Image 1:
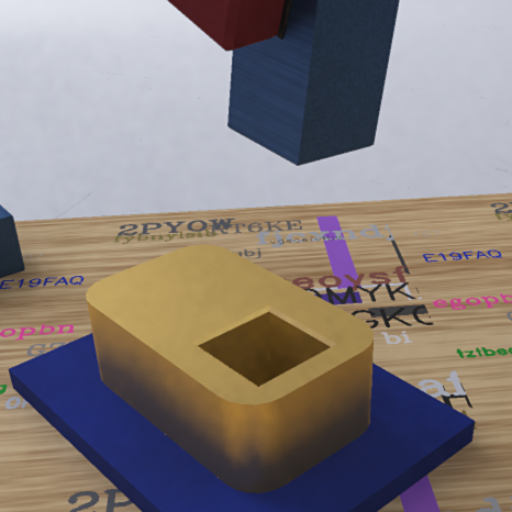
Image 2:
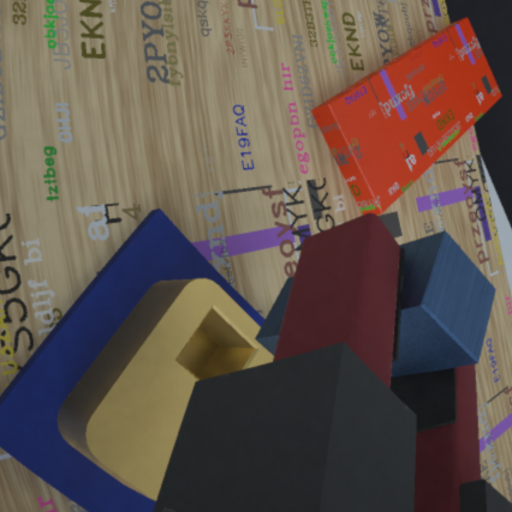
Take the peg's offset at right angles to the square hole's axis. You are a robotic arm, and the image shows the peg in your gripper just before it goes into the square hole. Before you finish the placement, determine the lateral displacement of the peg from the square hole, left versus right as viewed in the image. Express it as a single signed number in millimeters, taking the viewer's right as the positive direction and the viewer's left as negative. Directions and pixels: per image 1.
+10.0 mm

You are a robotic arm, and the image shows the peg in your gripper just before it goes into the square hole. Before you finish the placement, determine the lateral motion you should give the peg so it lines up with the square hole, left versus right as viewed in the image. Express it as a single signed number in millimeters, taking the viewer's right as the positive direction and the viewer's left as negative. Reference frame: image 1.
-10.0 mm

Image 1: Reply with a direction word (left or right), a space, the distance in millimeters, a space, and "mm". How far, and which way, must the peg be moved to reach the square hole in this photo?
left 10.0 mm

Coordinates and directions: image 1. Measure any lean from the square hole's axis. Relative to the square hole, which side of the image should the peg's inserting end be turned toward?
Right

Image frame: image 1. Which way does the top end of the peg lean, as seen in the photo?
Right

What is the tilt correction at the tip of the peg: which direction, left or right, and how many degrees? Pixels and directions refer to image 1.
Right, 7.3°

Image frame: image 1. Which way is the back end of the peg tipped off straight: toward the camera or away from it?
The back end is tipped toward the camera.

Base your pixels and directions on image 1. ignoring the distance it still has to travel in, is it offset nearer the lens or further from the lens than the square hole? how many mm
further from the lens, 5.0 mm
